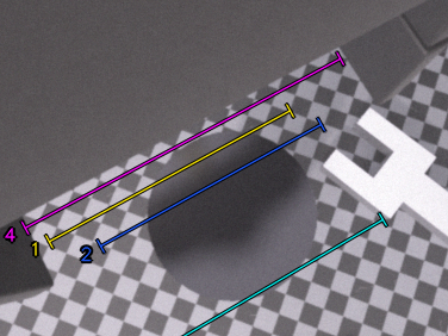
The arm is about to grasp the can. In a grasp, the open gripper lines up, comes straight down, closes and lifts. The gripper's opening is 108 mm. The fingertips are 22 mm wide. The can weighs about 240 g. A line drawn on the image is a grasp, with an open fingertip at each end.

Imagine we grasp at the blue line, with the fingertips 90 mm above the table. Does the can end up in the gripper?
Yes.
